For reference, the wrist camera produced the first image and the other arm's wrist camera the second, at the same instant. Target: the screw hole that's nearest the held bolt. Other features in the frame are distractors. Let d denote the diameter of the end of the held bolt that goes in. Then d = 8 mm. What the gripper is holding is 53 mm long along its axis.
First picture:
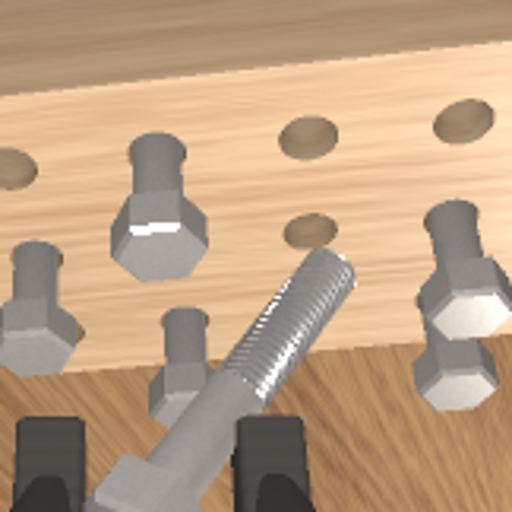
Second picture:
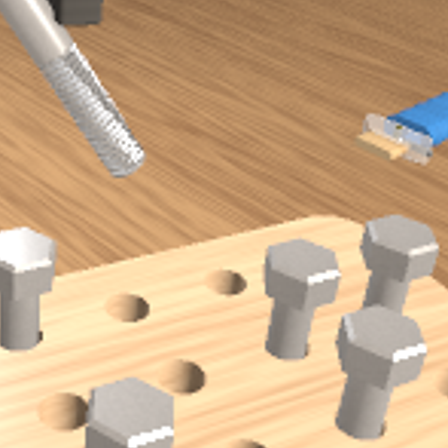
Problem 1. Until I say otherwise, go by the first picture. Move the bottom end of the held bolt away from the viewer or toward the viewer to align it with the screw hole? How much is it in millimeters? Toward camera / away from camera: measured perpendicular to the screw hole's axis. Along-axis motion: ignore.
5.0 mm away

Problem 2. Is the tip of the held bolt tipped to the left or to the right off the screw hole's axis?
Right

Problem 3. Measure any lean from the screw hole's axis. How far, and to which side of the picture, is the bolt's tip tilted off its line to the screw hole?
30° to the right

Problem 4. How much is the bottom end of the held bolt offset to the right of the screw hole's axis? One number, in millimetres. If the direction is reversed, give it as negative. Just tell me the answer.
0.7

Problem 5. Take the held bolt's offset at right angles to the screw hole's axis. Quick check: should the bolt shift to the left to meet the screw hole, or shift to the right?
It should shift to the left.

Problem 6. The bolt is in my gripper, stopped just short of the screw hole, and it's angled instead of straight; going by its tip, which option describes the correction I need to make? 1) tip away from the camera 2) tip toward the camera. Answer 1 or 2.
2

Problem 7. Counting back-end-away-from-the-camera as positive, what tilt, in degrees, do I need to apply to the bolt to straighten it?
16 degrees
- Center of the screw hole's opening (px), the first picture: (308, 138)
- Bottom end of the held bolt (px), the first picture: (330, 270)
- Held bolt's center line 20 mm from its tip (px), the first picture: (262, 361)
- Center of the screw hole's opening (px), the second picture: (127, 307)
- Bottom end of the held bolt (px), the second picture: (128, 164)
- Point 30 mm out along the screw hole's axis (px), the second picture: (139, 178)
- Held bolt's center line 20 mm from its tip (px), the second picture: (74, 82)
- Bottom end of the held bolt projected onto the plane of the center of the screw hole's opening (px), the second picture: (117, 293)
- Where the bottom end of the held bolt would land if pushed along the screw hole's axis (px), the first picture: (310, 113)

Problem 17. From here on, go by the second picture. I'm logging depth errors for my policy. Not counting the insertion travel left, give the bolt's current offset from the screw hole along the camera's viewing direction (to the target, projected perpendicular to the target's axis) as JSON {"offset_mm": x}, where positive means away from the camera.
{"offset_mm": 4.5}

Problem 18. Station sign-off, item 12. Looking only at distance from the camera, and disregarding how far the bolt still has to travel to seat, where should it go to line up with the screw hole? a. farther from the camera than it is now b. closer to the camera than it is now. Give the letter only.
b
